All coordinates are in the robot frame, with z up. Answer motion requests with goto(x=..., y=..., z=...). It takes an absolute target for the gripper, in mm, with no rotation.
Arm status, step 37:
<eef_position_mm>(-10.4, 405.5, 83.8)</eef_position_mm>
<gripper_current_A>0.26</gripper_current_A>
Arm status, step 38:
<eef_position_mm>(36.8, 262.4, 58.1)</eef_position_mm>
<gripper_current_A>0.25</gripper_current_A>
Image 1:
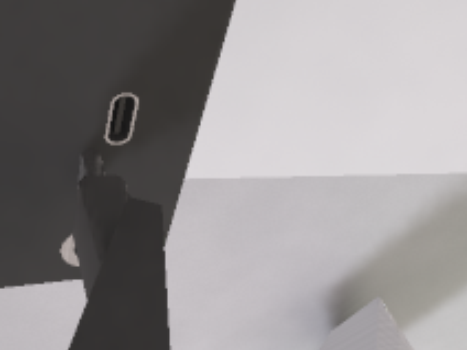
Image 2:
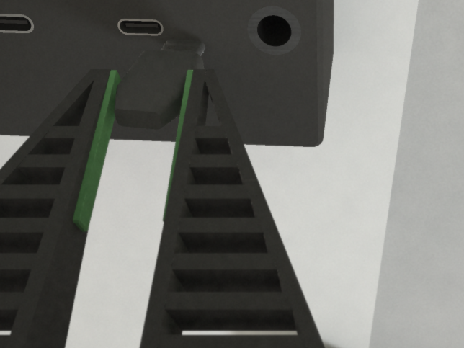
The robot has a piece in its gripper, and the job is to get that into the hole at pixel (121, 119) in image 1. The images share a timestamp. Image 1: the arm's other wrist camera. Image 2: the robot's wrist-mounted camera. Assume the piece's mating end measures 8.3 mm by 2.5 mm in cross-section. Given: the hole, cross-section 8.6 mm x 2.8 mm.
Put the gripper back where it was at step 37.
goto(x=-10.4, y=405.5, z=83.8)
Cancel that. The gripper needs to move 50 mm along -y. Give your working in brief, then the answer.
Now at (36.8, 262.4, 58.1)
Move by (0.0, -50.0, 0.0)
x: 36.8 + 0.0 = 36.8
y: 262.4 - 50.0 = 212.4
z: 58.1 + 0.0 = 58.1
Answer: goto(x=36.8, y=212.4, z=58.1)
